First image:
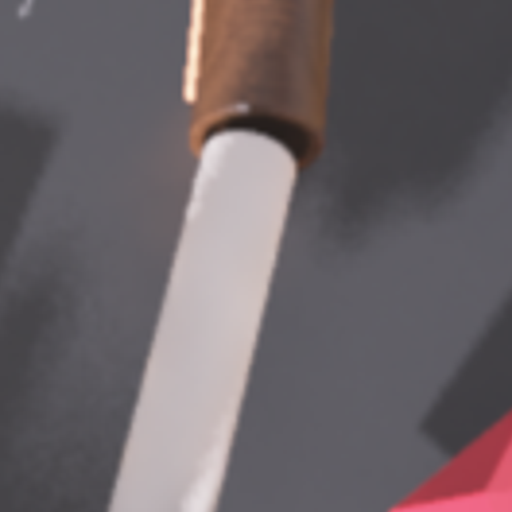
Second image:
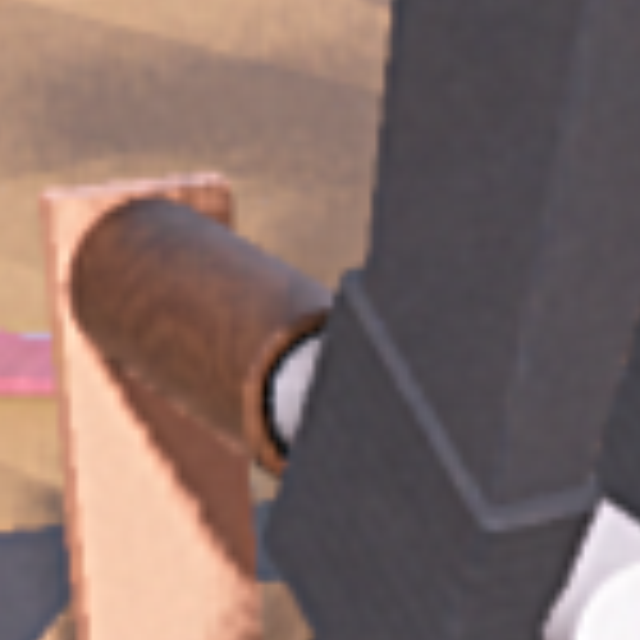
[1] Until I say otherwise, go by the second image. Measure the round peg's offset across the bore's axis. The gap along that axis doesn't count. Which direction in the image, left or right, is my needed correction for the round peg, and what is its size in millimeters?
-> Right, 0.7 mm
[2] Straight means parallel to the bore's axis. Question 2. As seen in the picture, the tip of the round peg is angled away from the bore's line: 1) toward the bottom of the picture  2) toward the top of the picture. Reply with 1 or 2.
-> 1
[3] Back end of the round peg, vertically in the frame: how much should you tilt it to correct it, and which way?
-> 5°, down
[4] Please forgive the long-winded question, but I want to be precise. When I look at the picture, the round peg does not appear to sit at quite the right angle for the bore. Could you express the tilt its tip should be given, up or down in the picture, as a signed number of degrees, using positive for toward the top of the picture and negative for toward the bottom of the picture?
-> +5°
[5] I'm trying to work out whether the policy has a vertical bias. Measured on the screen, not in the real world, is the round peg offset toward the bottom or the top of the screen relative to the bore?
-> Top
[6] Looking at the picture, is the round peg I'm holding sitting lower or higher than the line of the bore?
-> higher
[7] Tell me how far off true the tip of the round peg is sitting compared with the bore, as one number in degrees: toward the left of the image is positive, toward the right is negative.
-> -8°
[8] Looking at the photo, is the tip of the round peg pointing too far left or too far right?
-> It's pointing too far right.
